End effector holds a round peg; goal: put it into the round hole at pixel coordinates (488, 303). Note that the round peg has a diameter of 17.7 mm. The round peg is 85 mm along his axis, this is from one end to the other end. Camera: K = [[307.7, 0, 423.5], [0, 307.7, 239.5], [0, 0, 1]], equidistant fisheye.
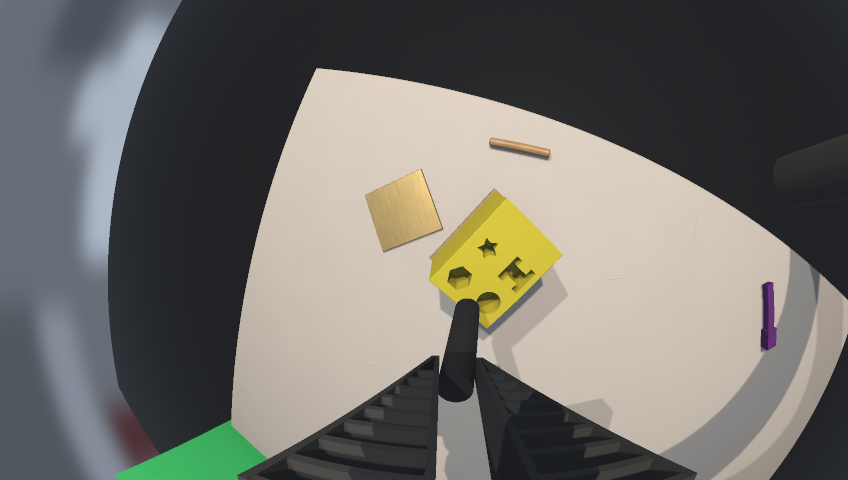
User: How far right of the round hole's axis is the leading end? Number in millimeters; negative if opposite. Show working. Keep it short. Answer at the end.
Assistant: Leading end at (467, 309), round hole at (488, 303)
Gap along the axis ≈ 10.3 mm
Pushed straight in, it lands at (466, 303)
Its miss has a component of 21.5 px left
Scale that way ≈ 1.34 px/mm
Offset = 21.5 / 1.34 = 16.0 mm
Final answer: -16.0
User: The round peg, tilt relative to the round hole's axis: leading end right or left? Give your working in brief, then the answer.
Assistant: Leading end at (467, 309)
50 mm back along its center line: (461, 348)
If it were straight, that would be at (472, 348)
The difference has a component of 10.3 px left
At about 1.76 px/mm, that's 10.3 / 1.76 = 5.9 mm
Its rear end leans asin(5.9 / 50) = 7° that way, so its leading end points right
Final answer: right
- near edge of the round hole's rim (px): (486, 292)
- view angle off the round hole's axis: 27°
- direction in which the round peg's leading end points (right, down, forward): [0.19, -0.24, 0.95]
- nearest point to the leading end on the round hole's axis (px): (490, 309)
